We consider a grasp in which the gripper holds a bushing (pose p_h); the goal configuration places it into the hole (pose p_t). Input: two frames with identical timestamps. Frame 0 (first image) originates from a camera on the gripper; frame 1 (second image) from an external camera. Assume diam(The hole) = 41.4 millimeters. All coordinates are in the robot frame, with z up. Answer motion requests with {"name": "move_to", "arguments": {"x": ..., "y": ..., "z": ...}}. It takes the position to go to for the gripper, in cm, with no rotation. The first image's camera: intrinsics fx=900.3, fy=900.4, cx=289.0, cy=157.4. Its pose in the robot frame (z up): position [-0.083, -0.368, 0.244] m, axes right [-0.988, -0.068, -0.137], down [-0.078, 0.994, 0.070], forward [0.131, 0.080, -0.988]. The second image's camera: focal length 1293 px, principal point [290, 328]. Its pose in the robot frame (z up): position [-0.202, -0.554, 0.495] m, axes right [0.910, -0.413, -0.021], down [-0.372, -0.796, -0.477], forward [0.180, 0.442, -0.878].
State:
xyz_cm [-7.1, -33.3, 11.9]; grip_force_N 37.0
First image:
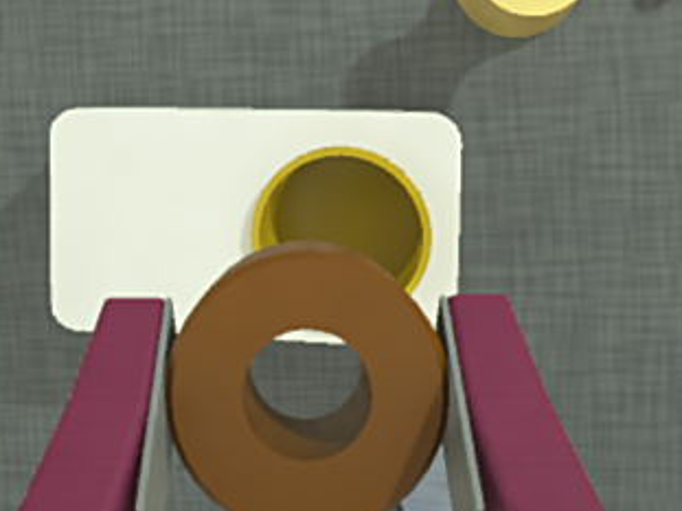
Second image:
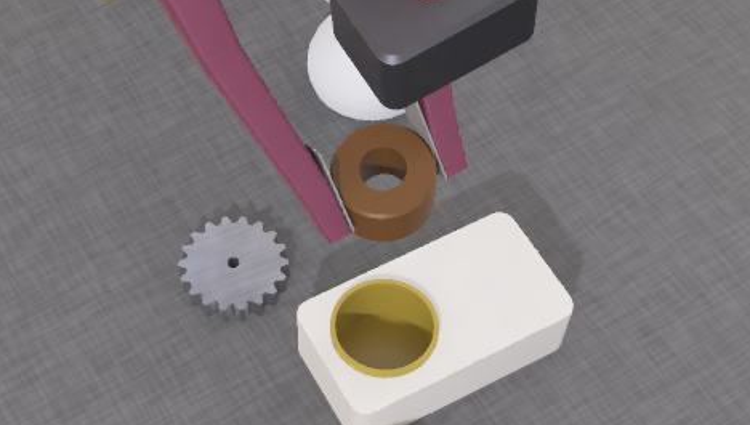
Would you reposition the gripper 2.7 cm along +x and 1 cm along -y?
{"name": "move_to", "arguments": {"x": -4.4, "y": -34.3, "z": 11.9}}
